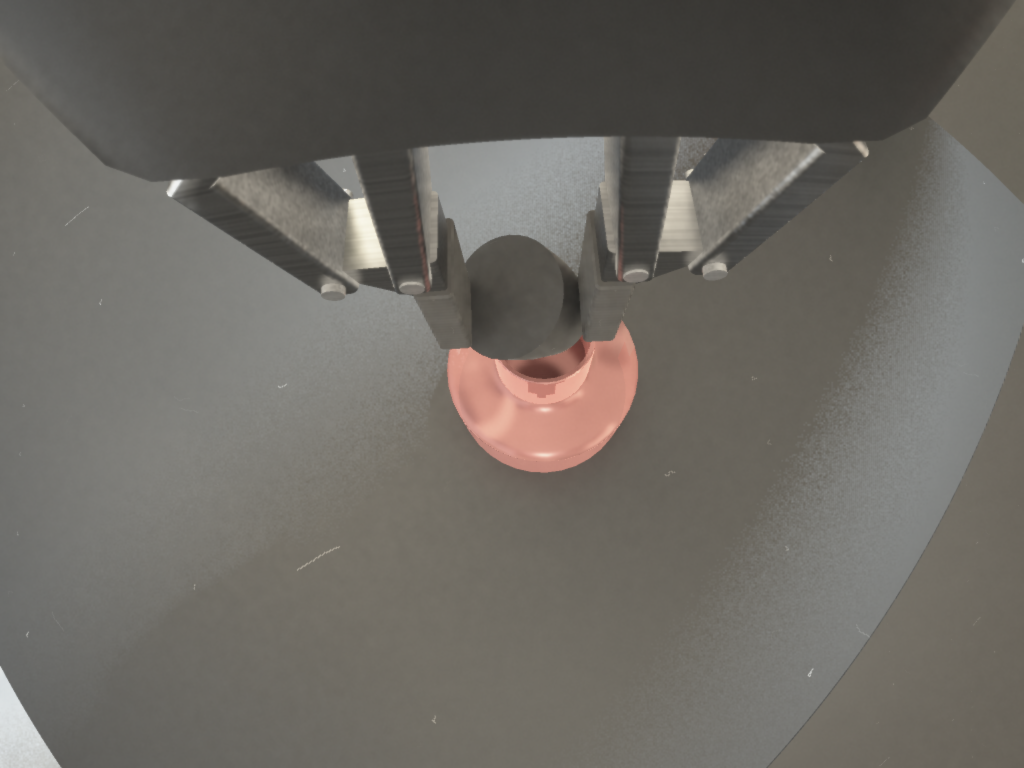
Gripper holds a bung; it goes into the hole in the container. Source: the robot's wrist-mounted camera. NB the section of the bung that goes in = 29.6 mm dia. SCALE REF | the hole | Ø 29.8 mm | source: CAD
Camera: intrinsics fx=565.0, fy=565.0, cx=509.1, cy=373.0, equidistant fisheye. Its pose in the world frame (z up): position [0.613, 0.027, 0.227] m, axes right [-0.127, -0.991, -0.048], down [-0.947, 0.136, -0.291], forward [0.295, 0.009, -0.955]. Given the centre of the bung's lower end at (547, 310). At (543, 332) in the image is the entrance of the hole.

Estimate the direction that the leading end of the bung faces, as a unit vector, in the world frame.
[0.15, -0.47, -0.87]
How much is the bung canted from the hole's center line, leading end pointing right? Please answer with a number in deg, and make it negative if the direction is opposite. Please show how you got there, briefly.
Leading end at (547, 310)
20 mm back along its center line: (513, 298)
If it were straight, that would be at (549, 278)
The difference has a component of 35.2 px left
At about 4.0 px/mm, that's 35.2 / 4.0 = 8.8 mm
Its back end leans asin(8.8 / 20) = 26° that way, so its leading end points right
Answer: 26
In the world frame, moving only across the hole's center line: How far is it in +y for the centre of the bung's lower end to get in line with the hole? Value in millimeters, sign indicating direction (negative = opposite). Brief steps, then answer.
Move right ≈ -1.0 mm, along [-0.18, -0.98, 0.00]
Move away from the camera ≈ -0.7 mm, along [0.98, -0.18, 0.00]
y: -1.0 × -0.98 + -0.7 × -0.18 = 1.1 mm
Answer: 1.1
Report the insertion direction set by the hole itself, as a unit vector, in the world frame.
[0.00, 0.00, -1.00]
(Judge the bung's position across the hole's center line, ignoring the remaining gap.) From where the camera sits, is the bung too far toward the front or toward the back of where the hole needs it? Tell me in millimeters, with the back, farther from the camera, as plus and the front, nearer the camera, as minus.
+0.7 mm
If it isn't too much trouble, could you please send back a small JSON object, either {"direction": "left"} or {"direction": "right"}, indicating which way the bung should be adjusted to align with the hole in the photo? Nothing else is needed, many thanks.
{"direction": "left"}
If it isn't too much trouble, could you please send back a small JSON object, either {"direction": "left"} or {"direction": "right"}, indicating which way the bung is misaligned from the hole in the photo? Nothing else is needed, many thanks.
{"direction": "right"}
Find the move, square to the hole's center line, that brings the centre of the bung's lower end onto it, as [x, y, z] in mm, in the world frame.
[-0.5, 1.1, 0.0]
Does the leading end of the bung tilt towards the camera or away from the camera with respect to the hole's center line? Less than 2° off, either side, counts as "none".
away
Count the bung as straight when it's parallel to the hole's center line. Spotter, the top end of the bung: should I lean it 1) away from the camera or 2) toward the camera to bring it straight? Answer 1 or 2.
1
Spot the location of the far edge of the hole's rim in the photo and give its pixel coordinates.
(544, 288)
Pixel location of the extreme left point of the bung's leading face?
(508, 312)
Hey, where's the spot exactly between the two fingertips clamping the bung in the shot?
(525, 311)
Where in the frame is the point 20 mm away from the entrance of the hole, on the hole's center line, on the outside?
(544, 306)
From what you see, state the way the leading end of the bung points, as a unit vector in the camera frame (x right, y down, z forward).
[0.49, 0.05, 0.87]
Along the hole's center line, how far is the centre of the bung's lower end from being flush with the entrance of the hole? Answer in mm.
15.6 mm
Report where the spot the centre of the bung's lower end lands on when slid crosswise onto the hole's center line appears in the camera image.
(544, 312)
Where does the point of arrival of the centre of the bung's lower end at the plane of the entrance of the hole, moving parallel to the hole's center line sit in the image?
(547, 330)
